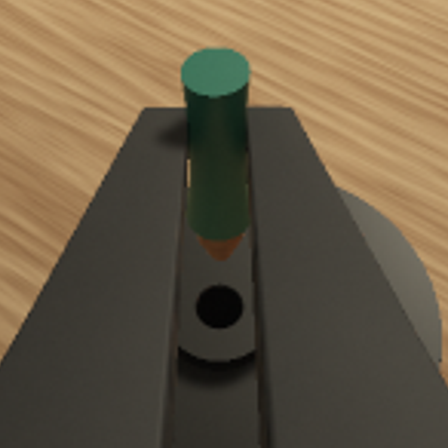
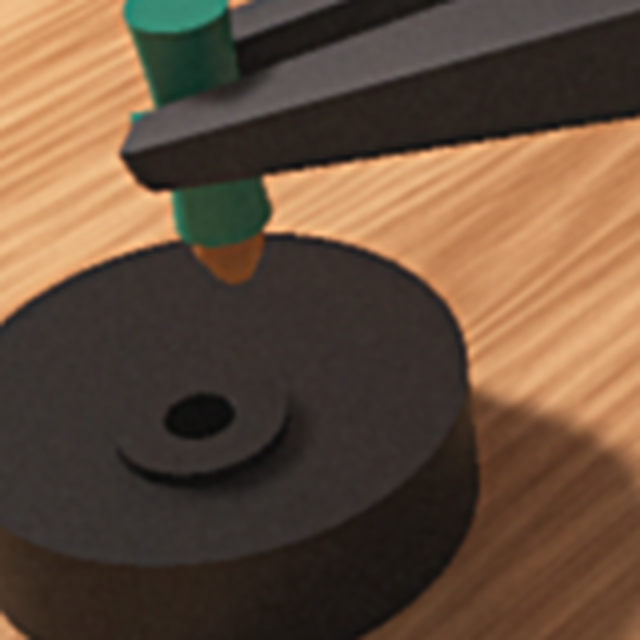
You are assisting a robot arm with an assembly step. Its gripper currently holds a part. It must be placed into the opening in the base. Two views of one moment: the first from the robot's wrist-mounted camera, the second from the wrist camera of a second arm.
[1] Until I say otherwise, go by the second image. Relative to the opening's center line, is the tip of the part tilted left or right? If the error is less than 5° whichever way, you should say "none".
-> none
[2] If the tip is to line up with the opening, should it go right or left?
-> Left
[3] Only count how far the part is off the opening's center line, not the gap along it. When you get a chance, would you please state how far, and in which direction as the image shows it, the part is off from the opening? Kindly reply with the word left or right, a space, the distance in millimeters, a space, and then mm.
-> right 6 mm
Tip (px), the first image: (220, 251)
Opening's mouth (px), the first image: (219, 306)
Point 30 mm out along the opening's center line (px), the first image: (220, 162)
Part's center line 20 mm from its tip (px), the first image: (217, 143)
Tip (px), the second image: (236, 273)
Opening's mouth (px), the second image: (200, 415)
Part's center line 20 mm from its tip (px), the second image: (200, 114)
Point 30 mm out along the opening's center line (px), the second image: (156, 189)
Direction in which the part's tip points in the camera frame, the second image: [0.00, 0.79, 0.61]
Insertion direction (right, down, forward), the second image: [-0.03, 0.81, 0.59]
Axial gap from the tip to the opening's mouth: 19 mm
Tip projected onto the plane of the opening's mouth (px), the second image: (261, 416)
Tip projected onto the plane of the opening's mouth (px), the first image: (220, 345)
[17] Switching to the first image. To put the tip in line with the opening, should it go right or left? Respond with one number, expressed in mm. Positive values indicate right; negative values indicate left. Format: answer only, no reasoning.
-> 0
